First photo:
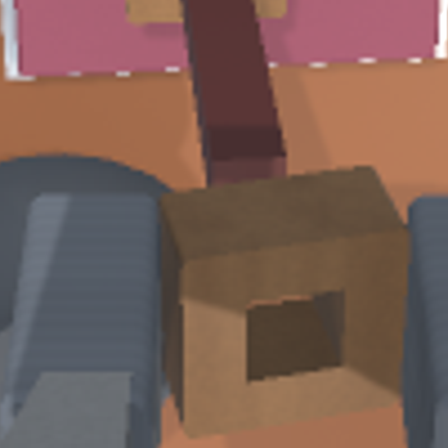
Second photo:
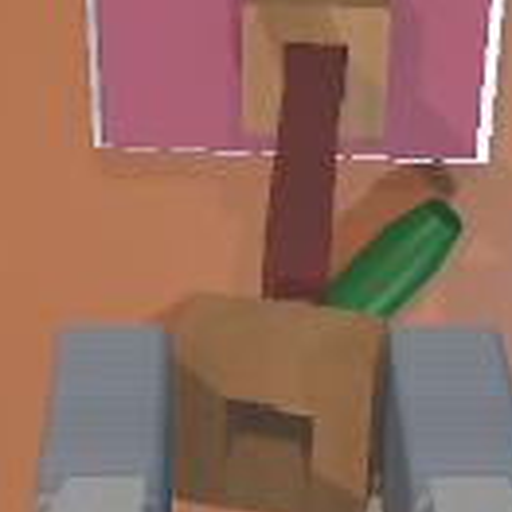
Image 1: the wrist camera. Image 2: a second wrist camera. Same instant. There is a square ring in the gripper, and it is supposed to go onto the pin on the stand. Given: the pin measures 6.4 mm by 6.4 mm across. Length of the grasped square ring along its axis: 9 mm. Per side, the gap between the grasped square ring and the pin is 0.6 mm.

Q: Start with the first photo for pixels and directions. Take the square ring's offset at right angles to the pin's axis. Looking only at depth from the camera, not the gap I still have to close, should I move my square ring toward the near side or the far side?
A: Toward the far side.

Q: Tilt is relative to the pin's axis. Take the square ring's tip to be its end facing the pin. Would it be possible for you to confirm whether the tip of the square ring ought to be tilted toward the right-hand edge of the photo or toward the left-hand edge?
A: It ought to be tilted toward the right-hand edge.

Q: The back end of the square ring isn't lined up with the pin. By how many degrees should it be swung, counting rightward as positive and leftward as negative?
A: -8°

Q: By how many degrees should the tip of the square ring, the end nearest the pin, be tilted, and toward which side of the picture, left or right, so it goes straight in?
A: 8° to the right
